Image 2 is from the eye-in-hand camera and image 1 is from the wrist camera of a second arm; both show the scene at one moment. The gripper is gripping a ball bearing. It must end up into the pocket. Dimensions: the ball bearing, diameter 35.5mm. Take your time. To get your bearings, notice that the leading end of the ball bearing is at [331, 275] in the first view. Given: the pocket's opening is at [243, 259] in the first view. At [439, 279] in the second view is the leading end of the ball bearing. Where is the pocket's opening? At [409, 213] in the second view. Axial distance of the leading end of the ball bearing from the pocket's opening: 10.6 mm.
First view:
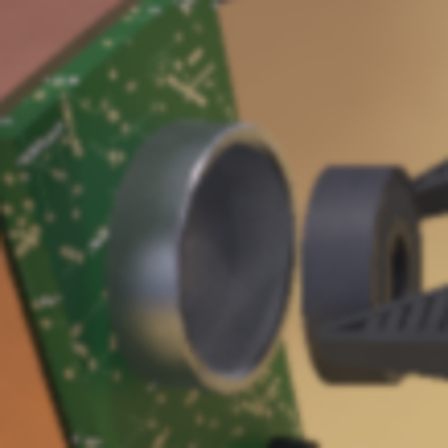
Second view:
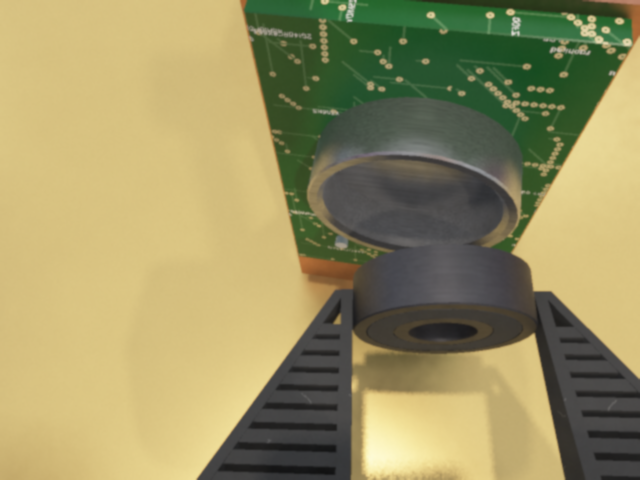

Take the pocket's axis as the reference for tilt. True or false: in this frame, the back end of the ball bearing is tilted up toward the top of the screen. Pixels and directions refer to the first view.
True

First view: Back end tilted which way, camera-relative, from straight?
Away from the camera.

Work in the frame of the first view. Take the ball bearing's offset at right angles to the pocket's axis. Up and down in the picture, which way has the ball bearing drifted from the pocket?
Down

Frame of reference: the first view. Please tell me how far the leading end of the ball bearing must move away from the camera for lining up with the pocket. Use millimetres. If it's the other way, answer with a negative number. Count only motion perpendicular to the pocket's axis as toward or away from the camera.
-11

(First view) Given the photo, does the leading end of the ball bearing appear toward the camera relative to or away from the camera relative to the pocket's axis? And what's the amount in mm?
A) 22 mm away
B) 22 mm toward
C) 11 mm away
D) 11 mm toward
C
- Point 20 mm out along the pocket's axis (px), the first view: [362, 268]
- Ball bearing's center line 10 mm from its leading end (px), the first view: [393, 275]
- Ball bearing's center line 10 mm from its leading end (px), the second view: [442, 327]
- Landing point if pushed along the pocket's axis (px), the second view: [444, 233]
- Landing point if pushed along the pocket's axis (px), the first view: [272, 270]

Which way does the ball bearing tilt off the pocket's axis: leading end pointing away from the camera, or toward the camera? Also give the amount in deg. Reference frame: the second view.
Toward, 1°

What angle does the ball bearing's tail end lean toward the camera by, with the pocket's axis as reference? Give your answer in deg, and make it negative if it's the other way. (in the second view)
-1
